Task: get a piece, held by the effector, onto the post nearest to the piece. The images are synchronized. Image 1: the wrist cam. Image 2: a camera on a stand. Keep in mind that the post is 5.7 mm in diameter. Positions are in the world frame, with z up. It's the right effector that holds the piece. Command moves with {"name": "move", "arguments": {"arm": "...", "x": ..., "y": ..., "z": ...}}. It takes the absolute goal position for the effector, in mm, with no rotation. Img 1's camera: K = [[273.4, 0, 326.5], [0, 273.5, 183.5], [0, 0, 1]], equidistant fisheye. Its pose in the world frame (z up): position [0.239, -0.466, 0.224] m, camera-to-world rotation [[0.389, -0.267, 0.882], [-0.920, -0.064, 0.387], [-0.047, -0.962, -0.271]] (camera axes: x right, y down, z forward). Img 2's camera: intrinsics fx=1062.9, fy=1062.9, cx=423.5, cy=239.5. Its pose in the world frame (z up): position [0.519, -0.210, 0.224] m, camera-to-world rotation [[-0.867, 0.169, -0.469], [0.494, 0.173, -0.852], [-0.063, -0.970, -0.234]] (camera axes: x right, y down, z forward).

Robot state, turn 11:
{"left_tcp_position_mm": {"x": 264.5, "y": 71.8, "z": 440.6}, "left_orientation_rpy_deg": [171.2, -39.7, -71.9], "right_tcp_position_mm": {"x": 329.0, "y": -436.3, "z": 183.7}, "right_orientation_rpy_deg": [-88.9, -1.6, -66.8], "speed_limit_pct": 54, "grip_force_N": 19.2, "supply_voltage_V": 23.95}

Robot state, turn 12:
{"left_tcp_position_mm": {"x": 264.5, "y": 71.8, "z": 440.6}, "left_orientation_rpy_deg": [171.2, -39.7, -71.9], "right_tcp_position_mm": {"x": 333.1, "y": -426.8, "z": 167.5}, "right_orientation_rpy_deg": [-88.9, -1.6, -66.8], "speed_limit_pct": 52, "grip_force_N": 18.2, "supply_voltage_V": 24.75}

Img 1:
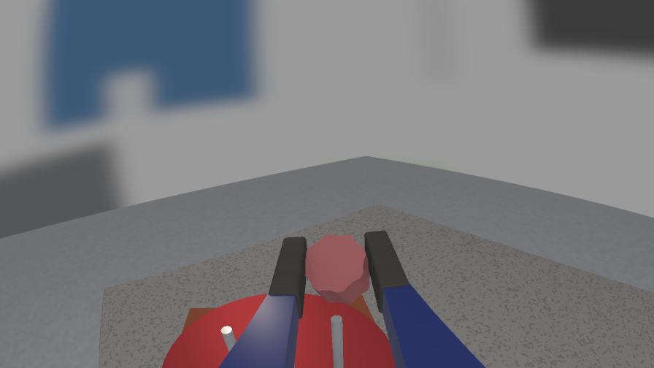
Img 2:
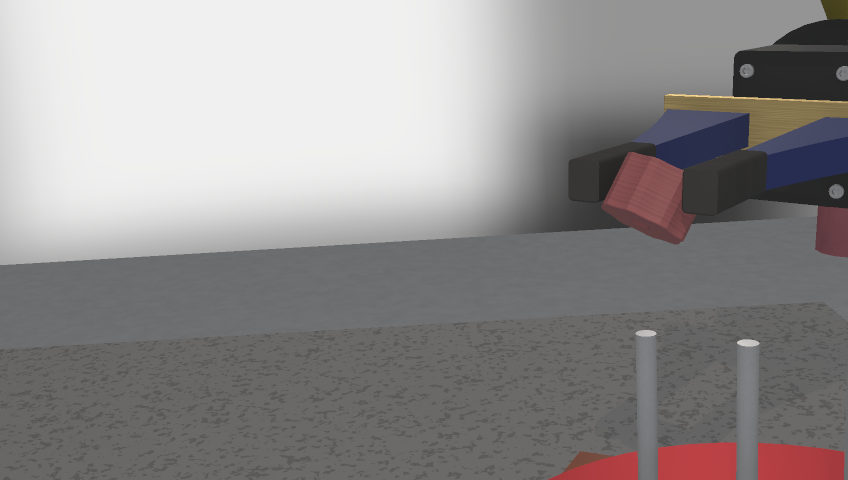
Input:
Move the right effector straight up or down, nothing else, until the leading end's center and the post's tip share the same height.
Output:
{"name": "move", "arguments": {"arm": "right", "x": 333.1, "y": -426.8, "z": 137.9}}
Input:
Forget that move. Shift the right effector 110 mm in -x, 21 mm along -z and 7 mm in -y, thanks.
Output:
{"name": "move", "arguments": {"arm": "right", "x": 223.1, "y": -433.8, "z": 146.5}}
